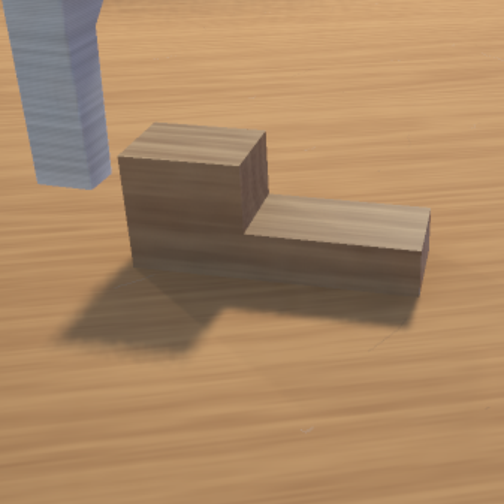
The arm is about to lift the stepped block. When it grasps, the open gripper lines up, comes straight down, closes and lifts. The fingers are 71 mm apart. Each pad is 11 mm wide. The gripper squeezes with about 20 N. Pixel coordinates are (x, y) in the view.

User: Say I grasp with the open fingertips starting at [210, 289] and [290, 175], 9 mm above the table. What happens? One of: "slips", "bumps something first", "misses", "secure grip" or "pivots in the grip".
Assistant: secure grip
